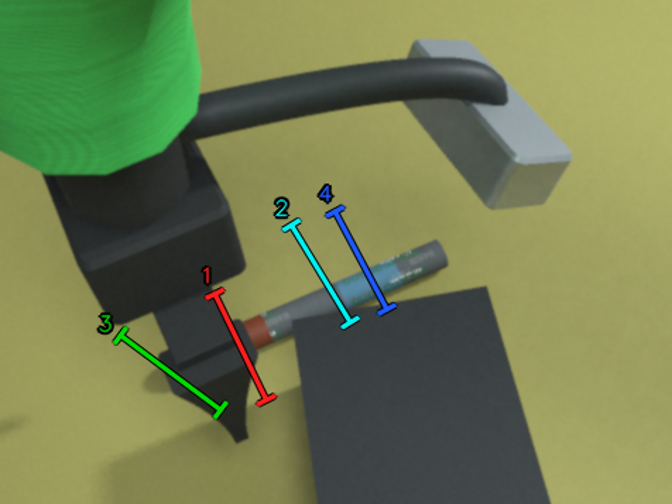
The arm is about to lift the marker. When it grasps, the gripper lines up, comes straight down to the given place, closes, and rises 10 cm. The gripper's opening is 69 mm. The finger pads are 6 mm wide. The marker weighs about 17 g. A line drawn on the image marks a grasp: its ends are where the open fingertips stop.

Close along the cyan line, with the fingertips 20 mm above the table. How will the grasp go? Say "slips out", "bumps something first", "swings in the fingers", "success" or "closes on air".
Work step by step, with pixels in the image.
Open fingertips: [291, 225] and [350, 322]
Way in: clear.
Between the pads: nothing. They close 4 mm short of it.
Answer: closes on air
